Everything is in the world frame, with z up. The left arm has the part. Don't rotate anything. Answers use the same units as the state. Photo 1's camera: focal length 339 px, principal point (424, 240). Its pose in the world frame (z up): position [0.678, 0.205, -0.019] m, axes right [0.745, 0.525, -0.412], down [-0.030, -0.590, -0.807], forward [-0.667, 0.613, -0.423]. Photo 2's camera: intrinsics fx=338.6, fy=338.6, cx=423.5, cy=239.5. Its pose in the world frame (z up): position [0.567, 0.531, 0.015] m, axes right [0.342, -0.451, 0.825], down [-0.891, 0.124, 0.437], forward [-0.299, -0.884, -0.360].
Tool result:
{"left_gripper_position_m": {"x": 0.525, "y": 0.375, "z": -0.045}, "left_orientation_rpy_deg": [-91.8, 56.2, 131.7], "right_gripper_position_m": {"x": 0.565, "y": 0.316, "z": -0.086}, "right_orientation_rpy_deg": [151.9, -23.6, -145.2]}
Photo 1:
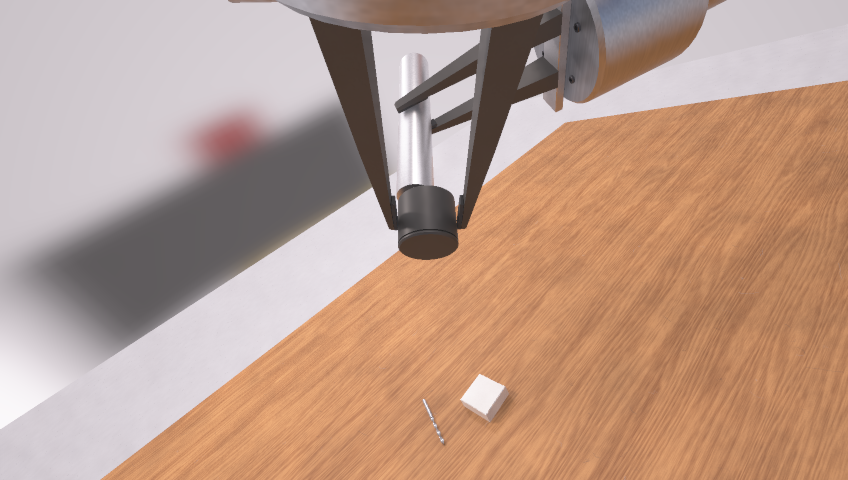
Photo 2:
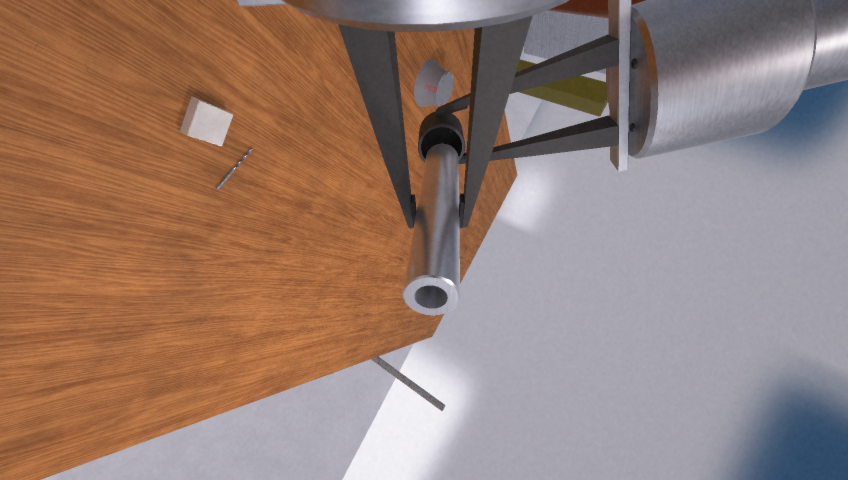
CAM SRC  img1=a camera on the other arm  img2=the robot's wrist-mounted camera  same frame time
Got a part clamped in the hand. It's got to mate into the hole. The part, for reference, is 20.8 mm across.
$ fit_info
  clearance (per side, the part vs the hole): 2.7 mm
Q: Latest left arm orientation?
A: [-91.8, 56.2, 131.7]
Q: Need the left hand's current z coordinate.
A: -0.045 m
